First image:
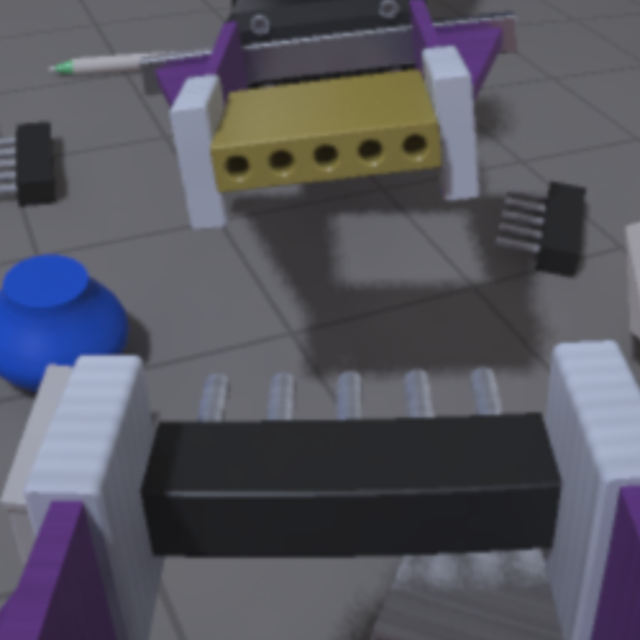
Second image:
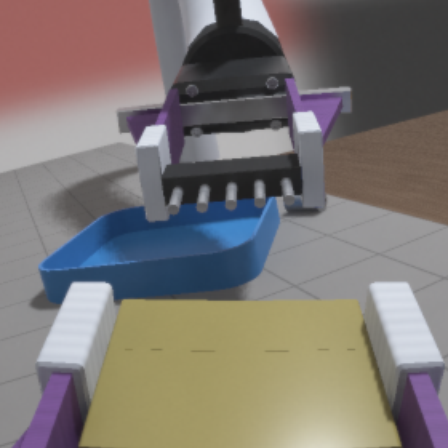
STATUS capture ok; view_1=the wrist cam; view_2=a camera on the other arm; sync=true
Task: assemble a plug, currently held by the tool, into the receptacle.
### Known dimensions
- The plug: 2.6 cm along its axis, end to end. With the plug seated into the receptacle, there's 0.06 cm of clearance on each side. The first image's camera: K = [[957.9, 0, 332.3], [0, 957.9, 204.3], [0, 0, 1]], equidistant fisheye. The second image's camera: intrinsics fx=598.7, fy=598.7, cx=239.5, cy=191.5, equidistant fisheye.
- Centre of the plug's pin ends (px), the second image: (230, 205)
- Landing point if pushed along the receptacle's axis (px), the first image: (344, 187)
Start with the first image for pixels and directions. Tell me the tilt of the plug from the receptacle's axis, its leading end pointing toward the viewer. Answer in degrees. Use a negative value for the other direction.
0
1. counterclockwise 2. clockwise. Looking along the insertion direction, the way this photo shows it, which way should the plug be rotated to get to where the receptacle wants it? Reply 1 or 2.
1
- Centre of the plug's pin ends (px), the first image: (350, 382)
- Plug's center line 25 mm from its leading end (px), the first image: (351, 521)
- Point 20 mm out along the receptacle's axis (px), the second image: (240, 264)
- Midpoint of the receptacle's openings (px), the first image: (326, 157)
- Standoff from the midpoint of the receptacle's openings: 63 mm
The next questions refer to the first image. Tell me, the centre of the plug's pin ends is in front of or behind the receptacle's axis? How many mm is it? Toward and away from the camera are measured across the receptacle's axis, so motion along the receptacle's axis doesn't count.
Behind, 6 mm
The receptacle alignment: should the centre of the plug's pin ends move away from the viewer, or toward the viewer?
Toward
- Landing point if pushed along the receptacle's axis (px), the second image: (226, 347)
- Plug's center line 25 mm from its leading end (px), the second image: (232, 172)
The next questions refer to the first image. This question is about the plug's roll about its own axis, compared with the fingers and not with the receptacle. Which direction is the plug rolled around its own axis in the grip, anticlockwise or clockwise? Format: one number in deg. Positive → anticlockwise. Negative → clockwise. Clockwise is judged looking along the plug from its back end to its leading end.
0
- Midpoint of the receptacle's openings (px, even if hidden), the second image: (240, 320)
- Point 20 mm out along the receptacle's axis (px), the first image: (325, 200)
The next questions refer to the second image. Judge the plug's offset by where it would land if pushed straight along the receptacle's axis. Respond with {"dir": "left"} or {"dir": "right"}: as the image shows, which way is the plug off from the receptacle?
{"dir": "left"}
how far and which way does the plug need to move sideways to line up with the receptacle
2 mm right
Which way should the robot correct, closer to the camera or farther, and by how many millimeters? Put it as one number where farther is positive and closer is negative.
-6 mm
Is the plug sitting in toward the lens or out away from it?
out
